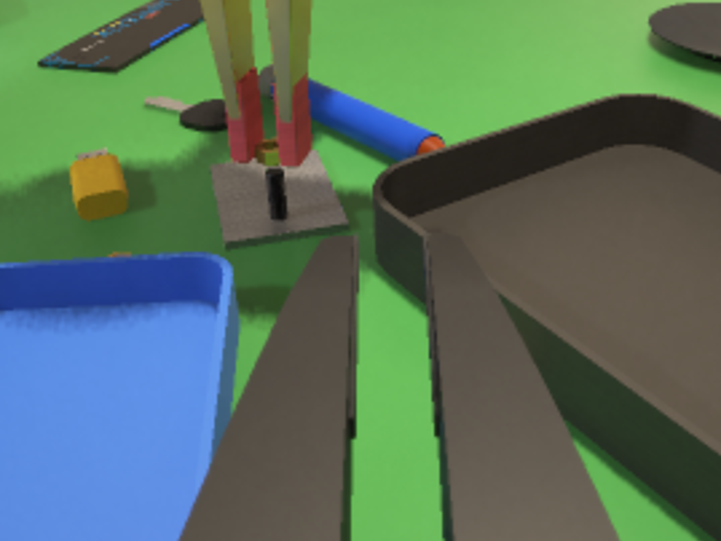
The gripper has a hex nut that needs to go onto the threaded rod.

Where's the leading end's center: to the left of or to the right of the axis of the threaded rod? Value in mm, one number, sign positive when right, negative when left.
0
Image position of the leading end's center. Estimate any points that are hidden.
(273, 159)
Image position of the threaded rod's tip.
(274, 170)
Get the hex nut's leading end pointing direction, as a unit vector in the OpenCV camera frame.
[0.04, 0.87, 0.49]
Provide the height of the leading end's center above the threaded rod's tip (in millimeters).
4
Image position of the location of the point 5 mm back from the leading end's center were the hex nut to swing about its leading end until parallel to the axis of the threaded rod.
(271, 145)
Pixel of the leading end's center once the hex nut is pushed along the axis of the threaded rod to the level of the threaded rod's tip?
(274, 171)
